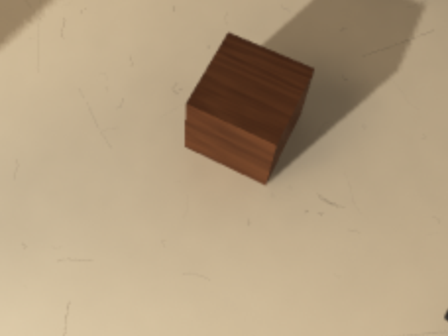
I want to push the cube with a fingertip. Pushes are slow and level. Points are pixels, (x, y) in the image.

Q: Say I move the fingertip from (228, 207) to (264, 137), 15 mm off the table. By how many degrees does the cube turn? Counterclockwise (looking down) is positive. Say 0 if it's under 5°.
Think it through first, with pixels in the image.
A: In the image, it goes mostly up.
The center of mass is at (247, 109). Projected to the push's height, it's at (246, 115).
The push's line passes right of the center of mass.
Pushing up, right of the center of mass, turns it counterclockwise.
Answer: 20
